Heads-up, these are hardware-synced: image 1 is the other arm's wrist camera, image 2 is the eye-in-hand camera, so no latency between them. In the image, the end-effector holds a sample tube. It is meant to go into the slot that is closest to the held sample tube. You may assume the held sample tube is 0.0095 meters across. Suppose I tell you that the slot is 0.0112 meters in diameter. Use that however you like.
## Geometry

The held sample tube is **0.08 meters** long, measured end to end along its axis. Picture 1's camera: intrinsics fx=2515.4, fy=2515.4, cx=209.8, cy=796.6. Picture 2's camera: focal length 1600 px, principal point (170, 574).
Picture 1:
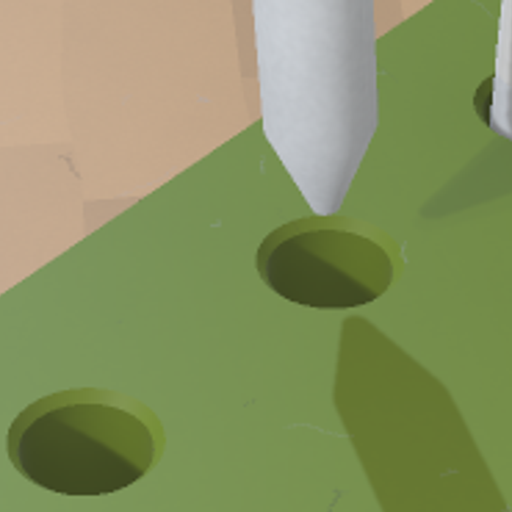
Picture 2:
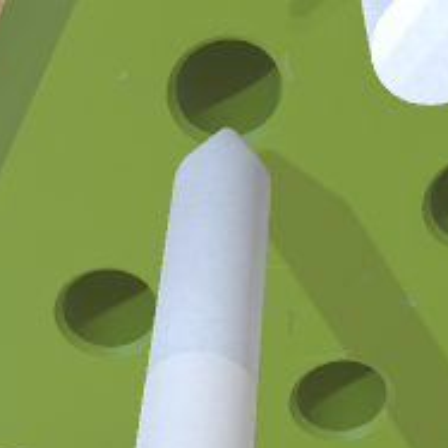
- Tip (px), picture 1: (325, 206)
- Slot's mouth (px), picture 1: (330, 261)
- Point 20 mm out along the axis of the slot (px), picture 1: (339, 63)
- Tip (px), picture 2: (227, 138)
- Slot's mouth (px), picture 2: (229, 93)
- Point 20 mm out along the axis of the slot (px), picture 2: (234, 199)
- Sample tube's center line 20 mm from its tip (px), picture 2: (215, 255)
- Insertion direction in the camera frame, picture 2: [0.00, -0.72, 0.70]
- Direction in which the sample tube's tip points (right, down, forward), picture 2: [0.08, -0.73, 0.68]
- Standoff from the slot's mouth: 7 mm
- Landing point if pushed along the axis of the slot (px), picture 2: (225, 104)
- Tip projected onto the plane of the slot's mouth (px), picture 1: (323, 269)
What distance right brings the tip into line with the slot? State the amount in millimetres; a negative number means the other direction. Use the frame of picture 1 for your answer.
1
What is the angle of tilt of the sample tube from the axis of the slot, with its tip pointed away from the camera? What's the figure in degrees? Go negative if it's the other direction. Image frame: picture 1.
0
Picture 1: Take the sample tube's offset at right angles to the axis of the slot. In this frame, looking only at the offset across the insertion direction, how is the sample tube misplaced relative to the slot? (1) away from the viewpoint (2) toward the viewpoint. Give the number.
2
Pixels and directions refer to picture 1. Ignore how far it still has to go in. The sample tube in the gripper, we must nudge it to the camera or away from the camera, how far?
Away from the camera, 1 mm.
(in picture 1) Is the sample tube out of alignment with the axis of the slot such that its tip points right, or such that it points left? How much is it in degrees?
Right, 5°
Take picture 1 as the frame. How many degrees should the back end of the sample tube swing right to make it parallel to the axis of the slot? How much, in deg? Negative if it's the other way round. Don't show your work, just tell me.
5
